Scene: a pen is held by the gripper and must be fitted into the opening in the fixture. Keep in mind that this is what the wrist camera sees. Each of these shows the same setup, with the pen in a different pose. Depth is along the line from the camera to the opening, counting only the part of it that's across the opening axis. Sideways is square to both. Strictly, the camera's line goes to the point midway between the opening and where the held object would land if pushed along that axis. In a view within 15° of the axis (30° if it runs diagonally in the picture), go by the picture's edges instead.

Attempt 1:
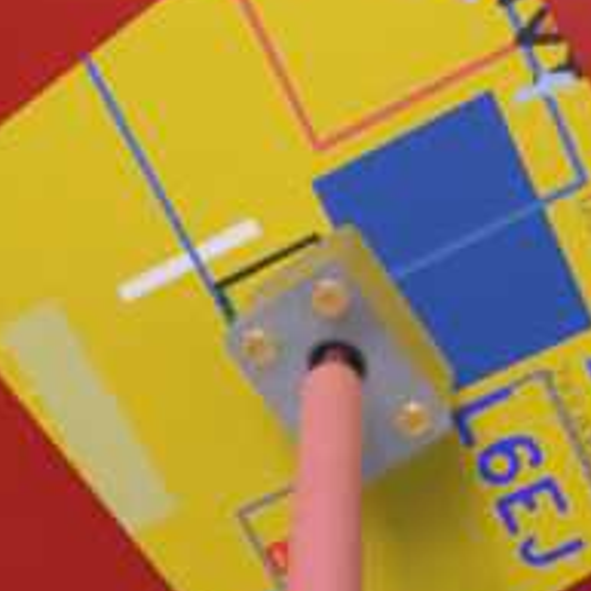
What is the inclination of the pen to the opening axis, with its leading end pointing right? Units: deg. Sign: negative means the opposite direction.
-5
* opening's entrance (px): [336, 371]
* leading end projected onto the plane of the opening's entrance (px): [336, 343]
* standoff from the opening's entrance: 3.0 mm

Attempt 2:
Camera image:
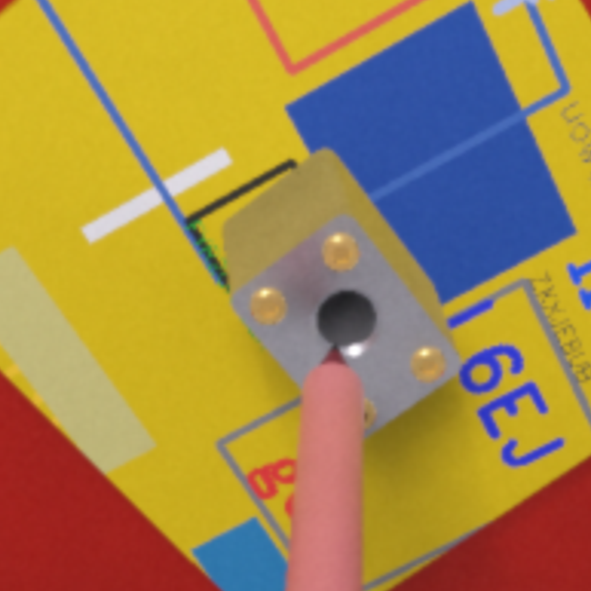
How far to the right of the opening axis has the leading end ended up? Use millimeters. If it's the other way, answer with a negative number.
-3.3
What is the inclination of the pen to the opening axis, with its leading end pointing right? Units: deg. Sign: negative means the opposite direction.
6
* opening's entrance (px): [347, 322]
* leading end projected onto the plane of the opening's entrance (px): [334, 346]
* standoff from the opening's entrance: 0.2 mm

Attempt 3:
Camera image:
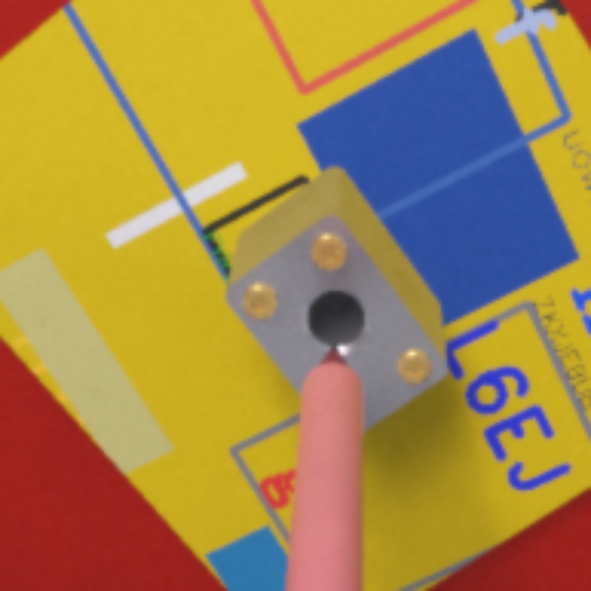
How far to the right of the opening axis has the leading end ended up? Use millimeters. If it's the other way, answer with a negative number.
0.0
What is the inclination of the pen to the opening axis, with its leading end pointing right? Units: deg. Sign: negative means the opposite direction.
0
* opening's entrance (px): [336, 321]
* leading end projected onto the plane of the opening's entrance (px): [336, 321]
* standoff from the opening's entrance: 13.8 mm

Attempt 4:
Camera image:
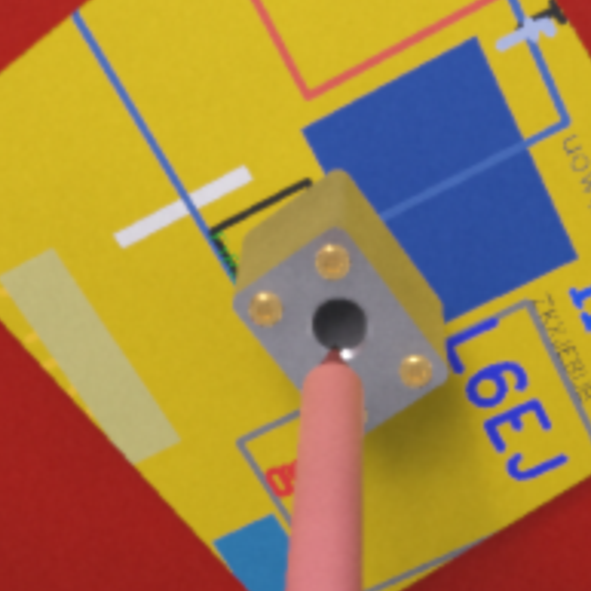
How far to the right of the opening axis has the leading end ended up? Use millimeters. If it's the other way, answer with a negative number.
-0.8
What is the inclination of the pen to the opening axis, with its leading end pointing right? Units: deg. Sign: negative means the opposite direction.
0
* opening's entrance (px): [339, 327]
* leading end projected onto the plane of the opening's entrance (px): [336, 302]
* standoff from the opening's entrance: 20.9 mm

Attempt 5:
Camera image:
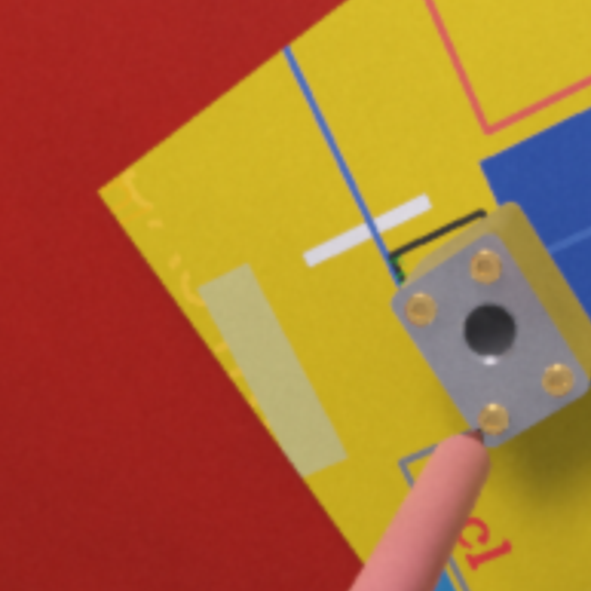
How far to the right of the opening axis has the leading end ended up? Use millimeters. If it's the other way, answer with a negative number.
6.8
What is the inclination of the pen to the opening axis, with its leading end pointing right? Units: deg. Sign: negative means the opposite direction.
1
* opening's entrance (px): [489, 332]
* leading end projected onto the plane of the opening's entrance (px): [506, 369]
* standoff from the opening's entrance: 40.7 mm

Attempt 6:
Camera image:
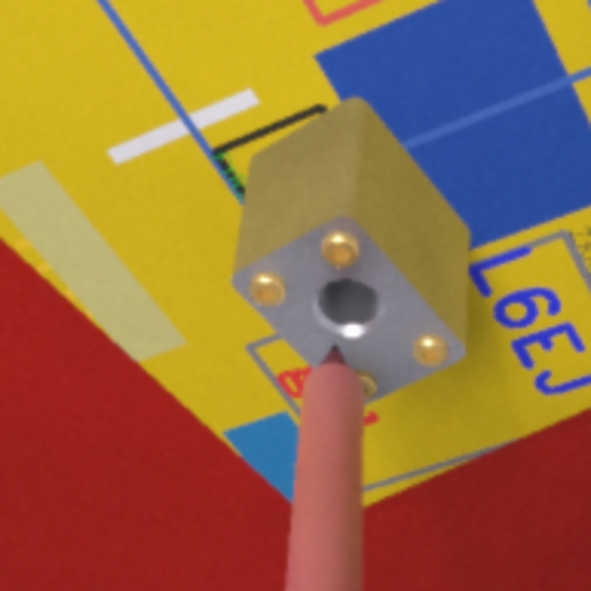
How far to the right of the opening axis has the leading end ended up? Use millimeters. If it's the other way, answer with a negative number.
-1.8
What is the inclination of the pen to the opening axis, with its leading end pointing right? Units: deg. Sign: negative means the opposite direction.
-1
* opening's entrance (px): [348, 307]
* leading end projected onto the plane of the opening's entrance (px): [335, 342]
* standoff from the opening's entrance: 1.3 mm
